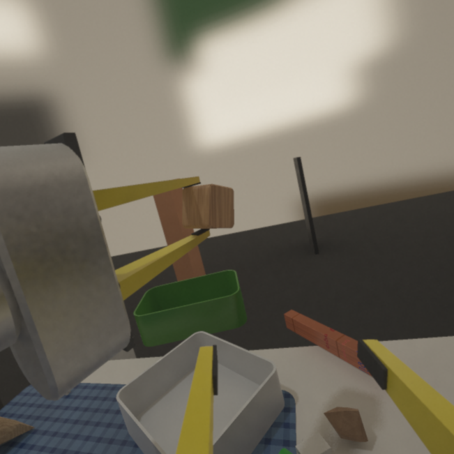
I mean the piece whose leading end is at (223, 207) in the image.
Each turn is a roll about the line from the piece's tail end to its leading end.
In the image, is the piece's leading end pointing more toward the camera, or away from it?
toward
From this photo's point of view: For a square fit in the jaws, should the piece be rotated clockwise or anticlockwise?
anticlockwise
